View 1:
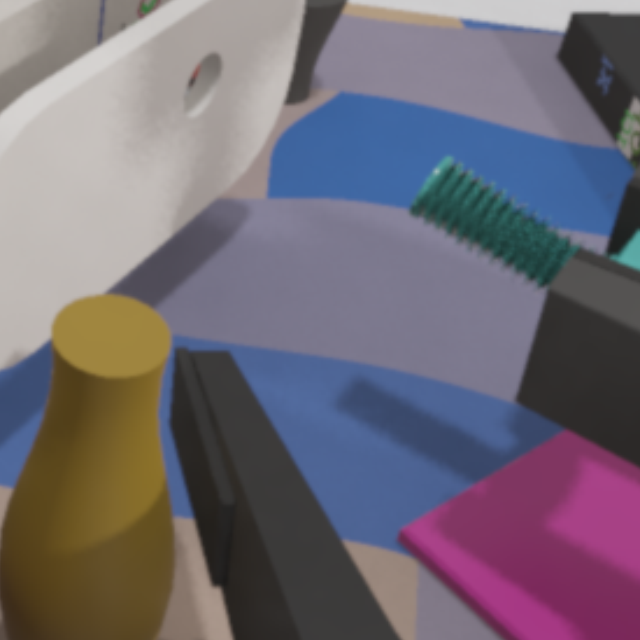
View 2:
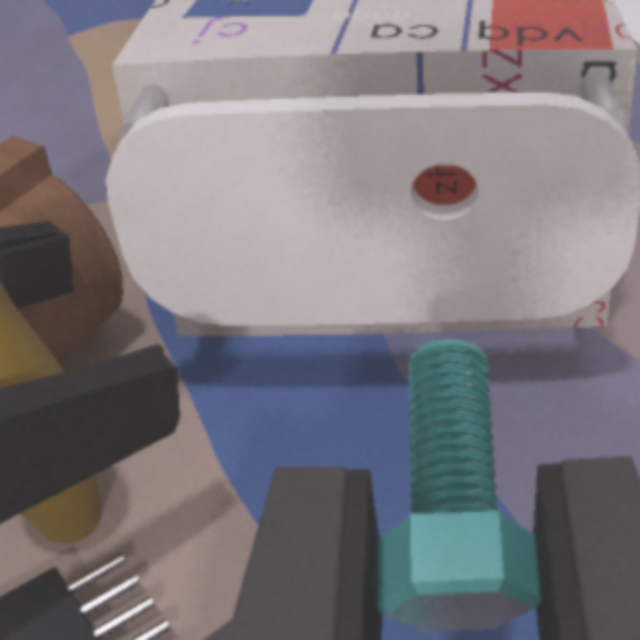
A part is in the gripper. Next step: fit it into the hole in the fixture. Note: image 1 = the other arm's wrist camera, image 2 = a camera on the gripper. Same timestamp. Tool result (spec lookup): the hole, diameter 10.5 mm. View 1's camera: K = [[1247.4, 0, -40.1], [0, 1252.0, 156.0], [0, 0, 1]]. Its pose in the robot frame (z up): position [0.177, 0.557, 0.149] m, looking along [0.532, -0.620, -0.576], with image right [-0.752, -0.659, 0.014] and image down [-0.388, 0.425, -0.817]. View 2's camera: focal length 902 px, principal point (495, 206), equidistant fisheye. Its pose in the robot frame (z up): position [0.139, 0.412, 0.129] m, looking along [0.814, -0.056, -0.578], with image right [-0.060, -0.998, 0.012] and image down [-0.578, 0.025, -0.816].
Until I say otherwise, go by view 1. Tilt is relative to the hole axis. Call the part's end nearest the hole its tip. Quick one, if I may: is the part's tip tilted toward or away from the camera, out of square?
Toward

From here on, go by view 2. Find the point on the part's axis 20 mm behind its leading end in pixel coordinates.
(454, 507)

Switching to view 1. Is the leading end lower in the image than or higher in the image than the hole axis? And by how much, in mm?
0.6 mm lower

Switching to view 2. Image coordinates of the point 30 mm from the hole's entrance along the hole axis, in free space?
(448, 324)

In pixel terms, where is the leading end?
(447, 360)

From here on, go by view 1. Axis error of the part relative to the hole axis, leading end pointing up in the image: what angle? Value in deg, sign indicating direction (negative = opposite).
9.3

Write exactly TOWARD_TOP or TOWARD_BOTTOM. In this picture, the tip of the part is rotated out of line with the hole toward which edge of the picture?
TOWARD_TOP

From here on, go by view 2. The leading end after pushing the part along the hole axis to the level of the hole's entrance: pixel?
(443, 195)

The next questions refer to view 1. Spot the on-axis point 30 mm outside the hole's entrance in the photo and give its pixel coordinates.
(389, 163)

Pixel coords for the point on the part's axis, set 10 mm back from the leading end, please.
(495, 226)

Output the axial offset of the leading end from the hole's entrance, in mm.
35.8

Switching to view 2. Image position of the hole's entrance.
(444, 192)

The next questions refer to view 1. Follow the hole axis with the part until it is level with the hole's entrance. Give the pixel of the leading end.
(201, 89)

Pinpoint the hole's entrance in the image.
(203, 85)

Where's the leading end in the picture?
(428, 184)
